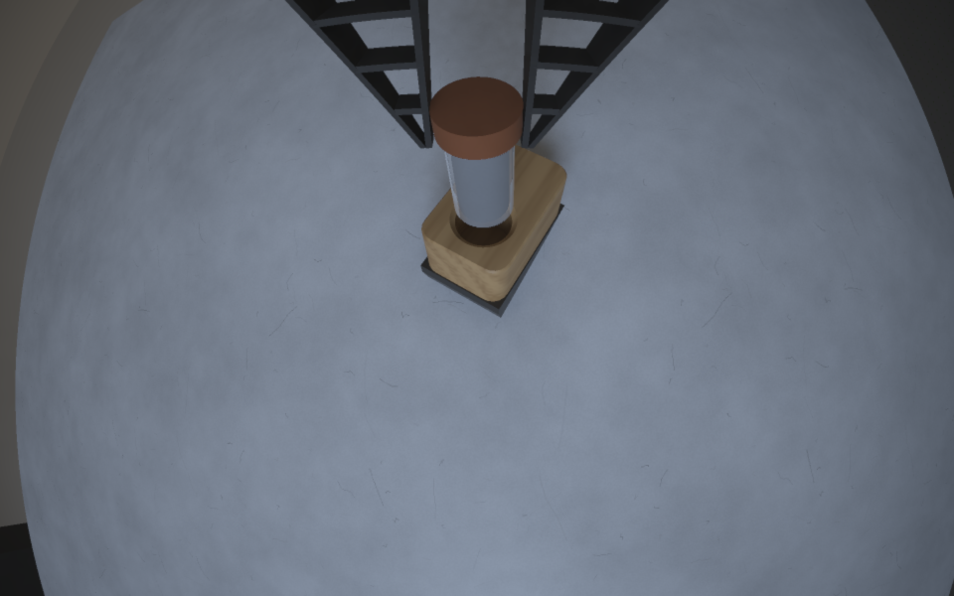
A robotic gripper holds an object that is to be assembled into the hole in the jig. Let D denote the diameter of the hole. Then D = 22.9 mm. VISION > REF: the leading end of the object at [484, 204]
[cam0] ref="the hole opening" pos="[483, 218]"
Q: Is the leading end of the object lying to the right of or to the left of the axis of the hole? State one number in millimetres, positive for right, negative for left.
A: 0.2
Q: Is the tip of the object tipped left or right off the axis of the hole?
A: right
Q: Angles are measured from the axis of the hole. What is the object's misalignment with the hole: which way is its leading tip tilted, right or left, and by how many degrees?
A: Right, 3 degrees
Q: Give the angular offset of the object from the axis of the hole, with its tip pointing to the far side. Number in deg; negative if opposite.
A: 0
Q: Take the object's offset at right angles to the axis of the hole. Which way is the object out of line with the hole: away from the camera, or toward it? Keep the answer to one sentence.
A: It is out of line toward the camera.
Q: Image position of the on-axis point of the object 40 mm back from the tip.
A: [477, 125]
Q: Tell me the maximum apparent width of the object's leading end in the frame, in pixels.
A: 53 px
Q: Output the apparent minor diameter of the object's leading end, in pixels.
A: 42 px
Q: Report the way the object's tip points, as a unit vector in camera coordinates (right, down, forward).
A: [0.06, 0.39, 0.92]
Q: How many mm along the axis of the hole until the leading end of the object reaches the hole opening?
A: 13.1 mm
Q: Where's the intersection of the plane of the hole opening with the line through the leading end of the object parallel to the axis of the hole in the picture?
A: [484, 223]
